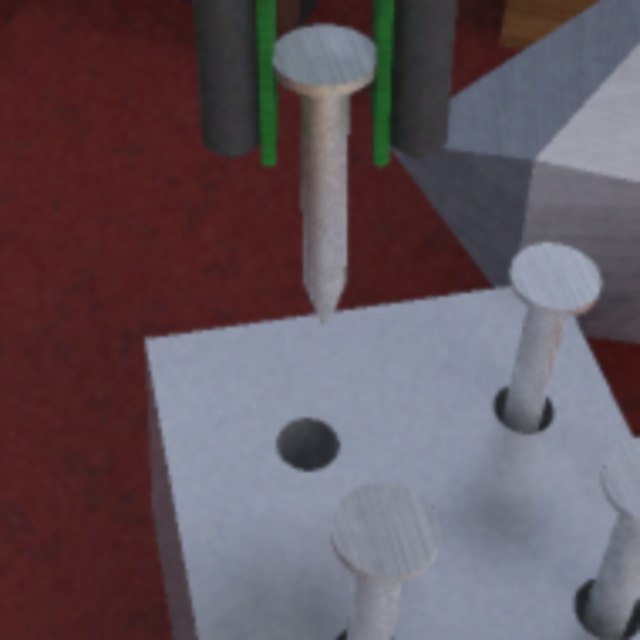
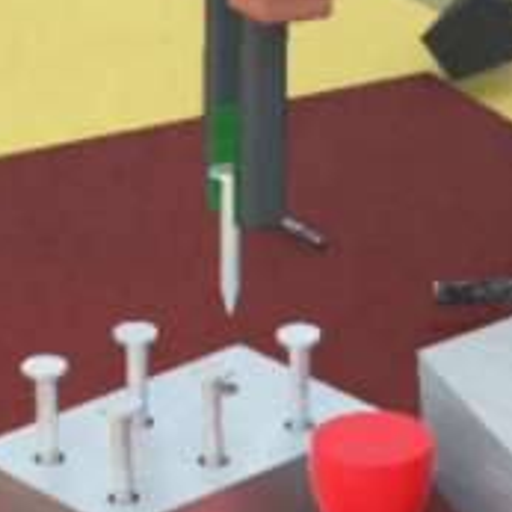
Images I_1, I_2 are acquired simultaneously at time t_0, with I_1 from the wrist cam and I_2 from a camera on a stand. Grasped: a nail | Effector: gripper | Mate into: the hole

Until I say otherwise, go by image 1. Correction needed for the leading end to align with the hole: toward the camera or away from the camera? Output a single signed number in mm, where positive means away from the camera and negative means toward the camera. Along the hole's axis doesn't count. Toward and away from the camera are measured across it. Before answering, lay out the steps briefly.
Image 1: leading end at (324, 324), hole at (308, 444)
Image 2: leading end at (229, 314), hole at (224, 388)
Let g be the gap along the axis, d the offset away from image 1's camera, and s the offset to the right in image 1
s ≈ 0.6 mm
In image 1 it looks 10.6 mm out along the axis: 0.59 g + 0.81 d = 10.6
In image 2 it looks 14.7 mm out along the axis: 0.9 g + 0.17 d - 0.4 s = 14.7
Solving: g = 16.4 mm, d = 1.2 mm
=> -1.2
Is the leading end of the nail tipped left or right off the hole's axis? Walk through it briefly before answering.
Leading end at (324, 324)
20 mm back along its center line: (324, 152)
If it were straight, that would be at (338, 162)
The difference has a component of 14.7 px left
At about 12.22 px/mm, that's 14.7 / 12.22 = 1.2 mm
Its top leans asin(1.2 / 20) = 3° that way, so its leading end points right
=> Right
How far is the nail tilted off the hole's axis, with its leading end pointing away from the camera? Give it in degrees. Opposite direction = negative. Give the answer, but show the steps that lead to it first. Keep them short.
If it were straight, the nail would be seen about 41° from end-on
It's seen about 44° from end-on
Its top leans 44 - 41 = 3° away from the camera, so its leading end points toward the camera
=> -3
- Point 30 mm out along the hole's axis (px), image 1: (325, 227)
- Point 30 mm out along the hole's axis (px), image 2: (221, 250)
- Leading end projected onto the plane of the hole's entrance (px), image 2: (231, 388)
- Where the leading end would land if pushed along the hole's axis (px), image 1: (315, 434)
